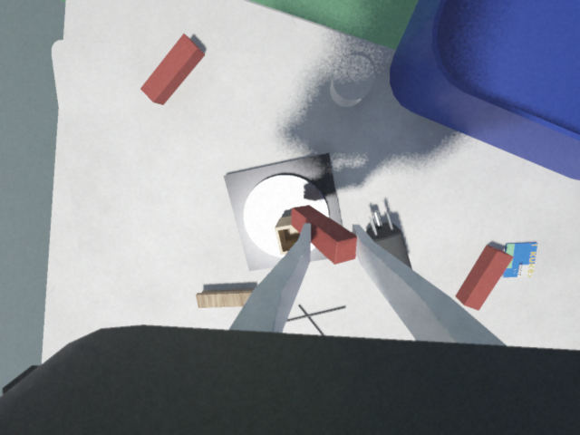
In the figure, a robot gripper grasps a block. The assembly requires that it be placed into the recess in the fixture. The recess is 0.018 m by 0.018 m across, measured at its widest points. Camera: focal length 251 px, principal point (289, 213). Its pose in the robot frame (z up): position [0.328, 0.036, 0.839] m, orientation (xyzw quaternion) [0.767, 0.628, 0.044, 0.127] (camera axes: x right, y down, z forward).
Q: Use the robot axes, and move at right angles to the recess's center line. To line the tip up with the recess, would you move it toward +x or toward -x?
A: +x
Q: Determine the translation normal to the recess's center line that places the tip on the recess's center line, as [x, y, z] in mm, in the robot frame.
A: [18.9, -10.7, 0.0]
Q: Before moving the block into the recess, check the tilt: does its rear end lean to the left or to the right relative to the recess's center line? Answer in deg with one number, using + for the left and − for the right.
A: -31
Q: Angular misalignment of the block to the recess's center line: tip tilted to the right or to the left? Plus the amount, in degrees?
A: 31 deg left
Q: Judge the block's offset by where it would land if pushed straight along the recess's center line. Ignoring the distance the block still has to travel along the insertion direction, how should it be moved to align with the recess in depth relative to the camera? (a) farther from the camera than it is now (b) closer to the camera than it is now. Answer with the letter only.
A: a
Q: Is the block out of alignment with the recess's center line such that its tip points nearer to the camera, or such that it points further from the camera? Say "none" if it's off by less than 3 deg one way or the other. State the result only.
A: none
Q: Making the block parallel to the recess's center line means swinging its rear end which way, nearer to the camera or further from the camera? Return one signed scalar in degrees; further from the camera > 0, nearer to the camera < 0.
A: -1
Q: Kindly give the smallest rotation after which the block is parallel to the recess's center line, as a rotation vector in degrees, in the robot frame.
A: [28, -14, 0]
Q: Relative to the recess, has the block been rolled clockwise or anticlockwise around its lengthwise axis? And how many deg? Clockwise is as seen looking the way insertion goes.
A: 12 deg clockwise
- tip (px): (300, 214)
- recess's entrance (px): (291, 239)
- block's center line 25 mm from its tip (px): (318, 228)
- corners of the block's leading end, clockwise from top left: (291, 207), (309, 204), (308, 222), (291, 225)
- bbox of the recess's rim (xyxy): [277, 226, 305, 252]
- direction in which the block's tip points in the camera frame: [-0.42, -0.35, 0.84]
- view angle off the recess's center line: 21 deg
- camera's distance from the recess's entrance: 19.3 cm
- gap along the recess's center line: 4.4 mm
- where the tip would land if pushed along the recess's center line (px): (300, 213)
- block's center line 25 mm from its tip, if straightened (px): (298, 225)
